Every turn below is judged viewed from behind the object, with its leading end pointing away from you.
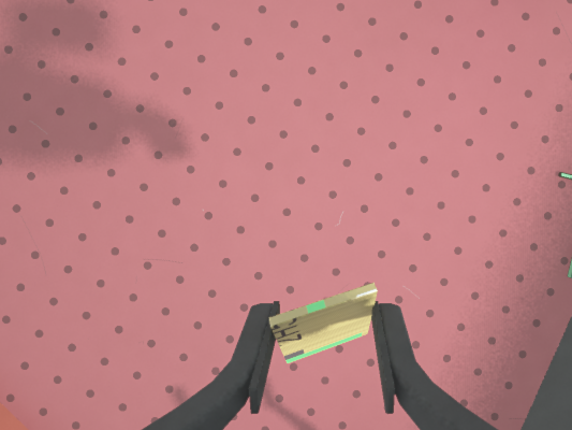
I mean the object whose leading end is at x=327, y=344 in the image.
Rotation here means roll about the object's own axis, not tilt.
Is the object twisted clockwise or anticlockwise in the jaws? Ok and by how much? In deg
18° anticlockwise
